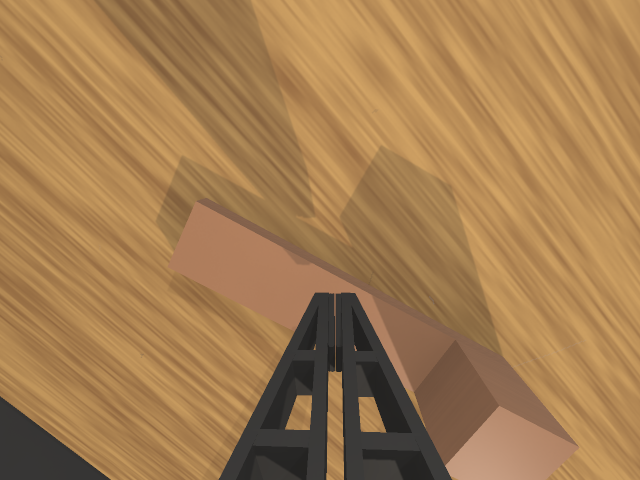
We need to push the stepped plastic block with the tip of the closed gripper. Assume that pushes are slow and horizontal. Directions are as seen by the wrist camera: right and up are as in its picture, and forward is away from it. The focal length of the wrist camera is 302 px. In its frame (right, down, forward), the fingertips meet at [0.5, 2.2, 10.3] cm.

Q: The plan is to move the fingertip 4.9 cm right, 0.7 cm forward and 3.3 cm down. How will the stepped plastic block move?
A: It slides along with almost no turn.
